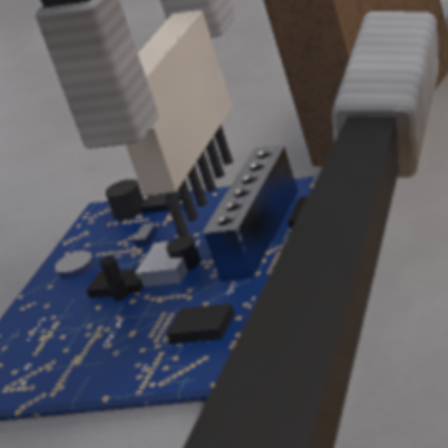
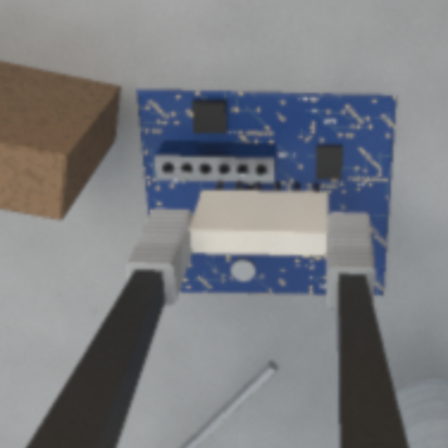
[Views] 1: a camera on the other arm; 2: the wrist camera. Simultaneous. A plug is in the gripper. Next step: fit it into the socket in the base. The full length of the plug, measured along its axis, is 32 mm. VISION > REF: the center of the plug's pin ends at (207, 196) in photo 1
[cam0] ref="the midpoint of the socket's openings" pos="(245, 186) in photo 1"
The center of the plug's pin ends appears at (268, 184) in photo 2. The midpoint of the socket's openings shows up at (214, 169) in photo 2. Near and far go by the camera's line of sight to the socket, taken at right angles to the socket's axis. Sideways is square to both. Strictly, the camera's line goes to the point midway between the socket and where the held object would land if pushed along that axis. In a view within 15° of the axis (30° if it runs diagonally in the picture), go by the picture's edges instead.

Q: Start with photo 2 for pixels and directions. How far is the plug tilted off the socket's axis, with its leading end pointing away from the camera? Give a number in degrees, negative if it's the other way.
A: 0
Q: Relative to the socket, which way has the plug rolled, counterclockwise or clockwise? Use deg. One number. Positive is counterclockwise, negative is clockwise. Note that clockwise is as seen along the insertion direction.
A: 0
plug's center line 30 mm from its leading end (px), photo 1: (159, 56)
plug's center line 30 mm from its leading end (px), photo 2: (259, 239)
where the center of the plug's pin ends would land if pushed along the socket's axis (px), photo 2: (270, 173)
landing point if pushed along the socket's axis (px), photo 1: (217, 228)
